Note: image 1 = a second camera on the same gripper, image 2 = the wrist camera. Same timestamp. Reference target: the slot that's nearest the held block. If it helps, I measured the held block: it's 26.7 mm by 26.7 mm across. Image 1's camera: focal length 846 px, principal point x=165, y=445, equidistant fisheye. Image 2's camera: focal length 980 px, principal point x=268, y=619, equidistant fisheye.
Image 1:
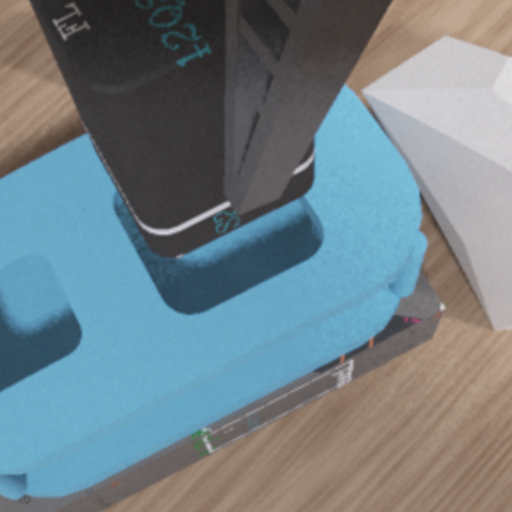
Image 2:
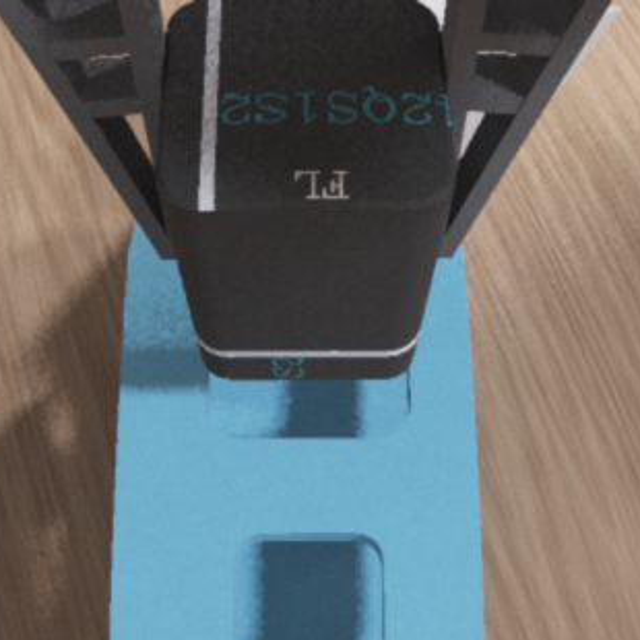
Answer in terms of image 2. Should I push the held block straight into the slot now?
Yes. It's lined up and straight, so guide it straight in.
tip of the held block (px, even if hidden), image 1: x=201, y=159
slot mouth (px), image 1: x=216, y=215
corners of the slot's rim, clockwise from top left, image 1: x=102, y=190, x=251, y=116, x=336, y=245, x=176, y=326
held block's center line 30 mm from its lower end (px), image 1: x=172, y=29
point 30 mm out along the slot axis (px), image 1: x=193, y=114
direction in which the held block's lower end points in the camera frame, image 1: [0.15, 0.22, 0.96]
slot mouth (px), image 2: x=307, y=344
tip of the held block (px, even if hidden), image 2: x=307, y=287
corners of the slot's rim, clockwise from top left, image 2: x=209, y=259, x=403, y=257, x=412, y=438, x=204, y=439
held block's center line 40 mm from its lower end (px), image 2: x=304, y=90
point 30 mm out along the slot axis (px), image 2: x=306, y=240
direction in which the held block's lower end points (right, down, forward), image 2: [0.04, 0.15, 0.99]
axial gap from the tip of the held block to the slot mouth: 18.4 mm
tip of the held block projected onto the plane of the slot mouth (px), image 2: x=307, y=345
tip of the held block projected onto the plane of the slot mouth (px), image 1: x=214, y=216
